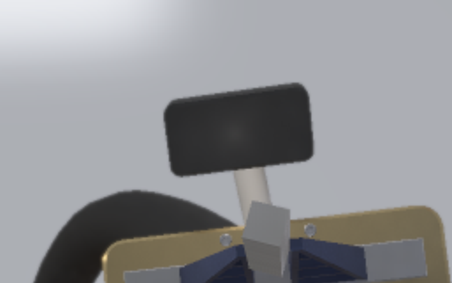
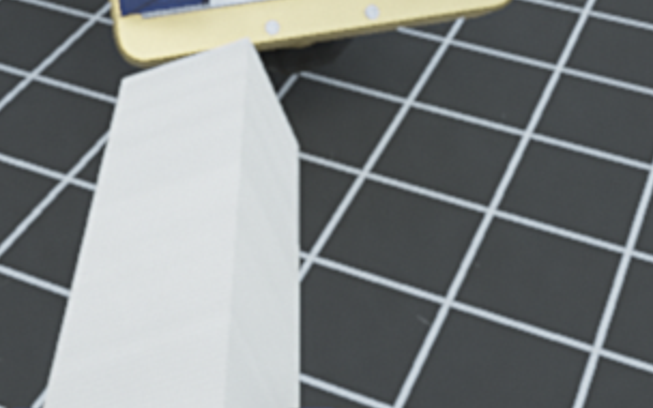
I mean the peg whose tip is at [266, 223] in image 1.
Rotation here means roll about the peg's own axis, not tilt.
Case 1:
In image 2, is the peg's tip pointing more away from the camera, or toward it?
Away
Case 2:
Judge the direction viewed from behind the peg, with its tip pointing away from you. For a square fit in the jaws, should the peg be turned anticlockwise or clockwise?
Clockwise
